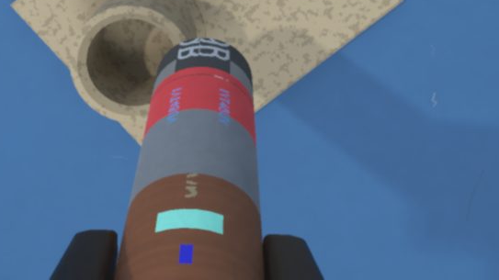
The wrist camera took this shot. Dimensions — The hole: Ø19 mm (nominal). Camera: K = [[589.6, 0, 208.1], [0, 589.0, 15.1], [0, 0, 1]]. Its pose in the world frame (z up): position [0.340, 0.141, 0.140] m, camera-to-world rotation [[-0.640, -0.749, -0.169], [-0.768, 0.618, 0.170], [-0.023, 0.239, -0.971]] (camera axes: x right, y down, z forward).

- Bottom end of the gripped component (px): [204, 78]
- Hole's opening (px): [131, 65]
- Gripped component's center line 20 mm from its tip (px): [199, 145]
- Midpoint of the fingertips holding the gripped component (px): [190, 247]
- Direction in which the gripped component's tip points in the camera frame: [0.03, -0.44, 0.90]
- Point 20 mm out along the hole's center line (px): [113, 103]
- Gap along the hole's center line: 7 mm
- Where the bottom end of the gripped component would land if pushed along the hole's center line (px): [205, 67]

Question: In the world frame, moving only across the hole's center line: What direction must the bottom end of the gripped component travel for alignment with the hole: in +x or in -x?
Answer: +x

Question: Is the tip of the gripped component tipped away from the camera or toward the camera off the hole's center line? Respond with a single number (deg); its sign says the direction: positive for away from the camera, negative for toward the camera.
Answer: -12.0

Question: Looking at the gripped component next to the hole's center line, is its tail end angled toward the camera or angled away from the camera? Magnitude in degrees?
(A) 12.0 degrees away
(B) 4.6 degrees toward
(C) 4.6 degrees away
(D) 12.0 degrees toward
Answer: A

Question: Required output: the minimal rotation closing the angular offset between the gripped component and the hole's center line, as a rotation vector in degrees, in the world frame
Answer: [8, 9, 0]

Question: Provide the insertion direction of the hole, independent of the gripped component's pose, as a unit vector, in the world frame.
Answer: [0.00, 0.00, -1.00]

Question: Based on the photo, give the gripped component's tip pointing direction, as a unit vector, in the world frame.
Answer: [0.16, -0.14, -0.98]

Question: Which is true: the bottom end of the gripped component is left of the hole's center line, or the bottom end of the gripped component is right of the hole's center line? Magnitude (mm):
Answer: 15 mm right

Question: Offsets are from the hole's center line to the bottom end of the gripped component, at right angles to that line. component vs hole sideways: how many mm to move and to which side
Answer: 15 mm, left
